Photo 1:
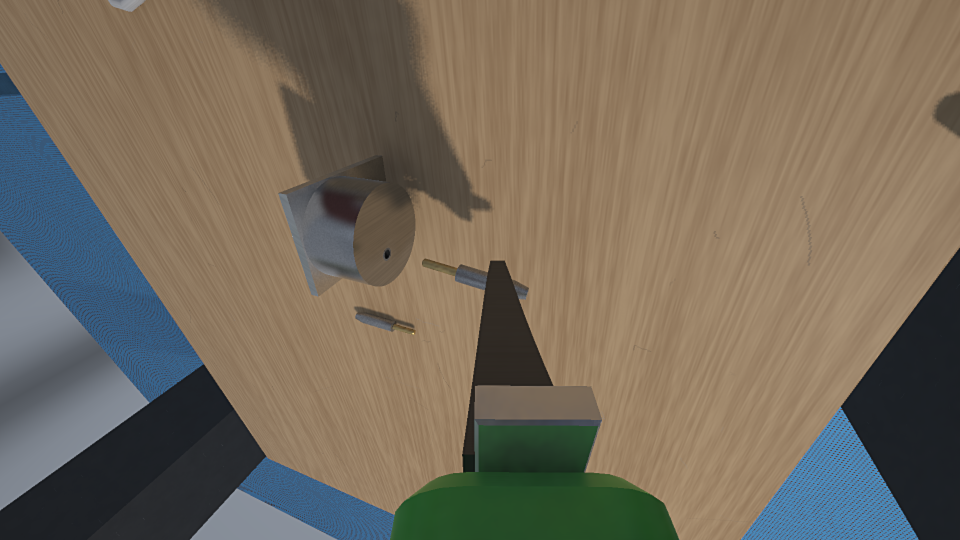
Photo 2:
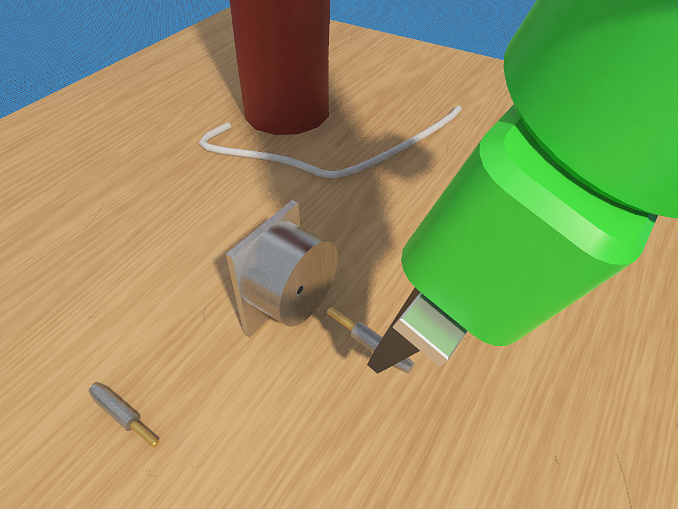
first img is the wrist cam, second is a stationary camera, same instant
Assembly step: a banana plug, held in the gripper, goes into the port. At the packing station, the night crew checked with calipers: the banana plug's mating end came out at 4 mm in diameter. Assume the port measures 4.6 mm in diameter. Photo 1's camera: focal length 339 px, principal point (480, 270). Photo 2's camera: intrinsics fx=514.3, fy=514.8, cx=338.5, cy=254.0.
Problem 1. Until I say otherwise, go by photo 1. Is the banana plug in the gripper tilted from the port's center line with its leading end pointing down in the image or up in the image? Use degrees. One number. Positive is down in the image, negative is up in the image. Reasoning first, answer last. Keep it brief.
Leading end at (423, 262)
50 mm back along its center line: (526, 293)
If it were straight, that would be at (528, 284)
The difference has a component of 9.4 px down in the image
At about 2.35 px/mm, that's 9.4 / 2.35 = 4.0 mm
Its rear end leans asin(4.0 / 50) = 5° that way, so its leading end points up in the image
Answer: -5
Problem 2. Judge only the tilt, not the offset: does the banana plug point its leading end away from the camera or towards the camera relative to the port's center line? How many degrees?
towards, 4 degrees
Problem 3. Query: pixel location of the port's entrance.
(387, 254)
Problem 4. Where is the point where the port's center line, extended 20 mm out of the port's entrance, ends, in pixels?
(424, 262)
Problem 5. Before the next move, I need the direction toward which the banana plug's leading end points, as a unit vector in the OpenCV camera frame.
[-0.93, -0.28, 0.23]
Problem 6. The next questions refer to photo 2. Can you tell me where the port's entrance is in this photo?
(299, 290)
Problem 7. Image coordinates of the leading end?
(328, 309)
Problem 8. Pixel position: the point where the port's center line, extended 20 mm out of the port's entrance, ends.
(331, 308)
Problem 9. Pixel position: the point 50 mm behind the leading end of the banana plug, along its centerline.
(410, 368)
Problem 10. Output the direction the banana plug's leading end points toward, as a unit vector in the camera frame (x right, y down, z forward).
[-0.75, -0.48, 0.47]
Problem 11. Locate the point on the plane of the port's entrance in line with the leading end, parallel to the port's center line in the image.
(299, 292)
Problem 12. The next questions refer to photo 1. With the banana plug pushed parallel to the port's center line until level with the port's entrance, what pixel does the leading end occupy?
(388, 254)
